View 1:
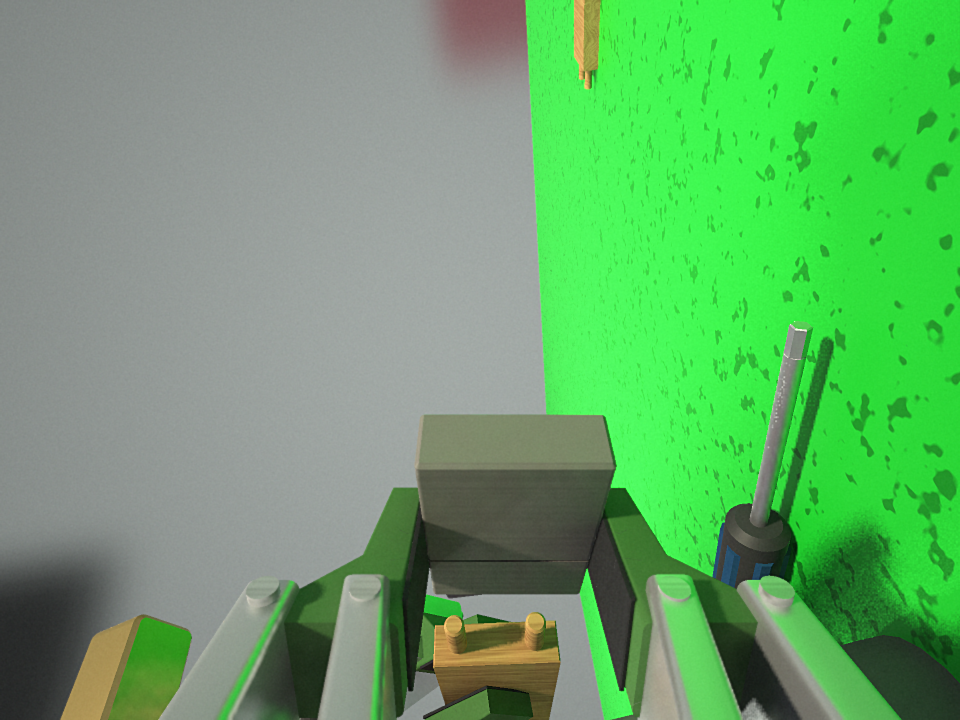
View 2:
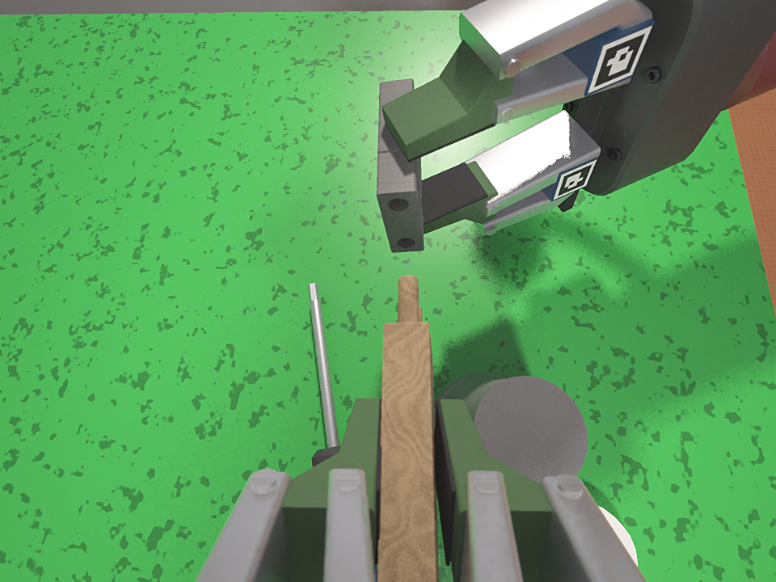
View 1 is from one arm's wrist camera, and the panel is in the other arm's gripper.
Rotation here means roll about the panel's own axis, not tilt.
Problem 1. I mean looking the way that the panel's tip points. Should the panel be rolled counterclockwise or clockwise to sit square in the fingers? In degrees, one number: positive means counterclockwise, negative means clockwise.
-7

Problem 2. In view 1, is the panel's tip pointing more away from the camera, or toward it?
toward

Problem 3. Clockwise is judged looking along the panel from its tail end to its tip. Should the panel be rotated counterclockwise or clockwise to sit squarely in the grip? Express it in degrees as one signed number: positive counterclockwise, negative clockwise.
-7

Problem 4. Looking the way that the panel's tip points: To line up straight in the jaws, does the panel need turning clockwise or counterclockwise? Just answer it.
clockwise
